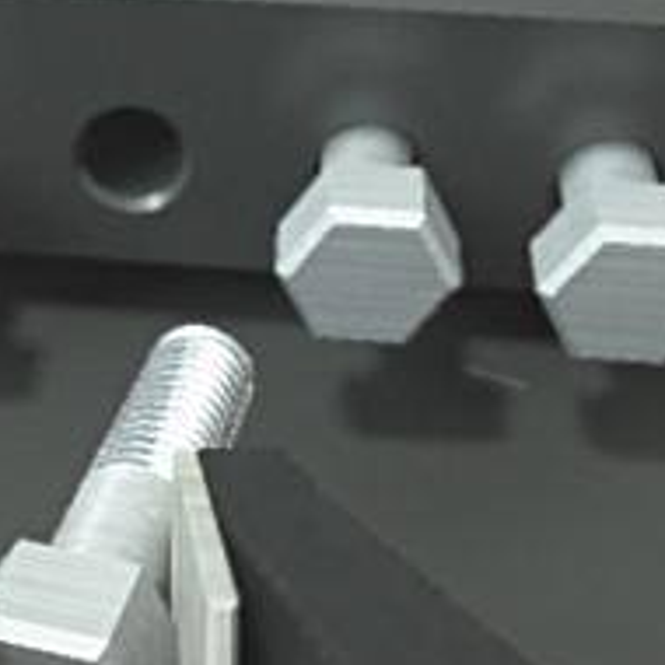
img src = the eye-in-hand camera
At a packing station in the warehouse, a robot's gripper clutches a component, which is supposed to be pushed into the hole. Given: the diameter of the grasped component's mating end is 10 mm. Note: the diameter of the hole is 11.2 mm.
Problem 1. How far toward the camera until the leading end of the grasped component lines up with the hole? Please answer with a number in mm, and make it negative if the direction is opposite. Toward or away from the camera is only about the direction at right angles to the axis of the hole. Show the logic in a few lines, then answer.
Tip at [202, 372], hole at [131, 159]
Gap along the axis ≈ 41.0 mm
Pushed straight in, it lands at [228, 144]
Its miss has a component of 29.4 px toward the camera
Scale that way ≈ 8.09 px/mm
Offset = 29.4 / 8.09 = 3.6 mm
Answer: -3.6
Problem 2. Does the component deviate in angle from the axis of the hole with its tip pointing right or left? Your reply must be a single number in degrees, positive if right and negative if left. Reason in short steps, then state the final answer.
Tip at [202, 372]
30 mm back along its center line: [107, 574]
If it were straight, that would be at [175, 608]
The difference has a component of 72.7 px left
At about 13.18 px/mm, that's 72.7 / 13.18 = 5.5 mm
Its rear end leans asin(5.5 / 30) = 11° that way, so its tip points right
Answer: 11
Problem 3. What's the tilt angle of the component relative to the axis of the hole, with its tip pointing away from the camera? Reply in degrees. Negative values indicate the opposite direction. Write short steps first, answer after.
If it were straight, the component would be seen about 37° from end-on
It's seen about 34° from end-on
Its rear end leans 37 - 34 = 3° toward the camera, so its tip points away from the camera
Answer: 3
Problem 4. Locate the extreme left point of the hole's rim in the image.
[80, 151]
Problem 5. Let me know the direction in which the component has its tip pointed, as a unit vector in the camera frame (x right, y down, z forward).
[0.30, -0.51, 0.81]
